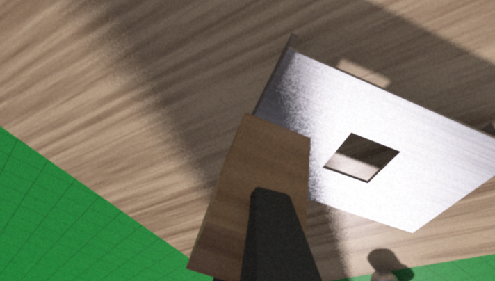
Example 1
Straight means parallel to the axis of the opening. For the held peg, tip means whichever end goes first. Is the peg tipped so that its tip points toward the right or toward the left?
Its tip points toward the right.

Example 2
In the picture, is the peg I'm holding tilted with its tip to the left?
No

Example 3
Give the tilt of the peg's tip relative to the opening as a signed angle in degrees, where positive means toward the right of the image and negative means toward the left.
+2°

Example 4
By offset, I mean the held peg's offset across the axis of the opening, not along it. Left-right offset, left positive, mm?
40.5 mm

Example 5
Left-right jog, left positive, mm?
-40.5 mm

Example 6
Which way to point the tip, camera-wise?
Toward the camera.

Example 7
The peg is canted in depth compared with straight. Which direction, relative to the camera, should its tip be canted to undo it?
Toward the camera

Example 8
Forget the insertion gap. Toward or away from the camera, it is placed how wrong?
Too much toward the camera

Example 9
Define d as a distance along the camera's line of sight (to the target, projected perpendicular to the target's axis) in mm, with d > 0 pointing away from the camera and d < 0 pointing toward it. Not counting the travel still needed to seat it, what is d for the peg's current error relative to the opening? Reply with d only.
-29.7

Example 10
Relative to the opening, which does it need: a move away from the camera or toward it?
away
